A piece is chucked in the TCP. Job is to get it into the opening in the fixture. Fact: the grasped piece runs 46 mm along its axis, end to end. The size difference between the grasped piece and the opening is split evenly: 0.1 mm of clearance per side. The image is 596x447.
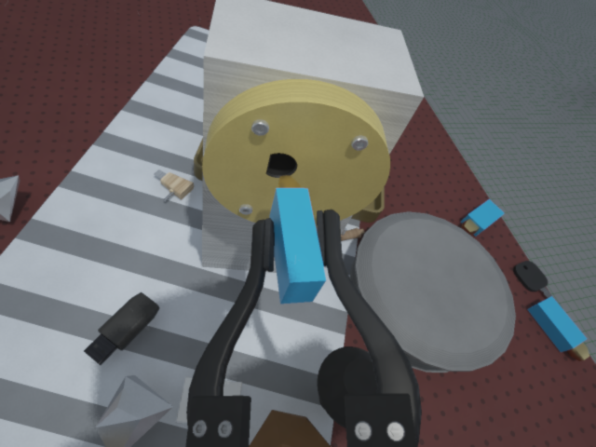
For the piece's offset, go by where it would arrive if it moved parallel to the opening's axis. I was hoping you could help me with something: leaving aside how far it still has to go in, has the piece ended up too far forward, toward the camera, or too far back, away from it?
forward
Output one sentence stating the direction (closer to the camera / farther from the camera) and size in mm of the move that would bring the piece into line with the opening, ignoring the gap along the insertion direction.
Move it 1.5 mm farther from the camera.
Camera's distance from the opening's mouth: 15.1 cm
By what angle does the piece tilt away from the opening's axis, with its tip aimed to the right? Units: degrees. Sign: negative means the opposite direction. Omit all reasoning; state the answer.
-7
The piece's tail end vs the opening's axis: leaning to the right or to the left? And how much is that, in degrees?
Right, 7°
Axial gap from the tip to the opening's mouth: 9.9 mm
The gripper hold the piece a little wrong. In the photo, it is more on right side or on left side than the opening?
Right side
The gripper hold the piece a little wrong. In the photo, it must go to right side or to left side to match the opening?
Left side
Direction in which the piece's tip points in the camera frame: [-0.14, -0.83, 0.53]
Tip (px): (284, 182)
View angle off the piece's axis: 52°
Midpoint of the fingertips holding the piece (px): (295, 216)
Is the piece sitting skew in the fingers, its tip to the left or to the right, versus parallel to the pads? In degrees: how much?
Left, 9°
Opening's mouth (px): (279, 166)
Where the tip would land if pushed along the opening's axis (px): (284, 163)
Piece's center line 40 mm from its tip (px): (299, 274)
